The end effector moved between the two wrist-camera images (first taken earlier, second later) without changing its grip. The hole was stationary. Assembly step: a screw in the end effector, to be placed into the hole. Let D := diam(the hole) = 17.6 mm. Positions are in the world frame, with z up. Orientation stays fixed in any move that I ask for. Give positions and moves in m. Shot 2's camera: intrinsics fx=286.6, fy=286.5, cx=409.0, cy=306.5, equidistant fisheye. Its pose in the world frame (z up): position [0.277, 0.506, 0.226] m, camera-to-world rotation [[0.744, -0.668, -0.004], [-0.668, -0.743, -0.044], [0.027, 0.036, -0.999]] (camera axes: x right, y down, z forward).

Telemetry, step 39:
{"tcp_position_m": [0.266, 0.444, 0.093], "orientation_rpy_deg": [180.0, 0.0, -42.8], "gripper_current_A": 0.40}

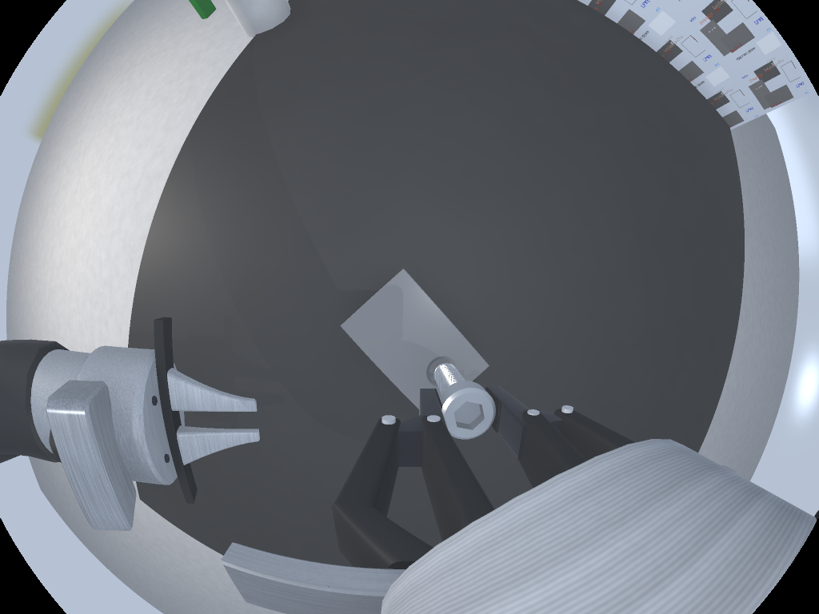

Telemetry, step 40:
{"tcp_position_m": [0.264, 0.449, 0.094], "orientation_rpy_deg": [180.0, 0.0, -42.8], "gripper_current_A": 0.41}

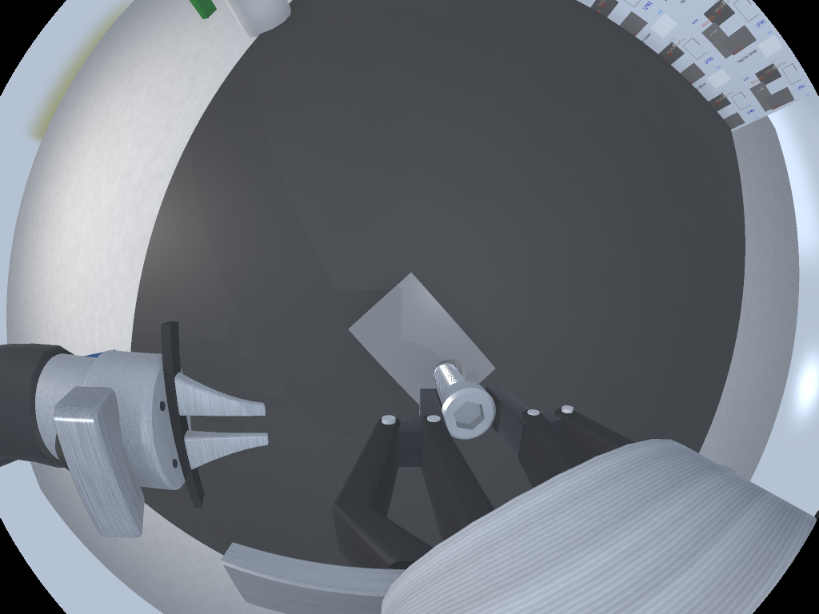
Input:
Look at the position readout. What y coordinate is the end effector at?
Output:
0.449 m
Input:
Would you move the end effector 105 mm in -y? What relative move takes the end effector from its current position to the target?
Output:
[0.000, -0.105, 0.000]
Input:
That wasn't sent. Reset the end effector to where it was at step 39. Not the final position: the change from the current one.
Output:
[0.002, -0.005, -0.001]
